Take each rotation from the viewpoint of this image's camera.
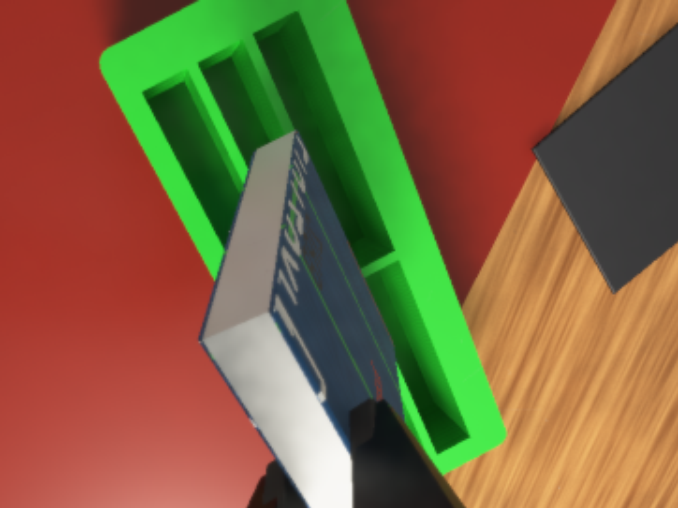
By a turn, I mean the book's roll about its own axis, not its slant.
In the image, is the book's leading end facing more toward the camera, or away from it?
Away

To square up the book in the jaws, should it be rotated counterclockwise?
Yes
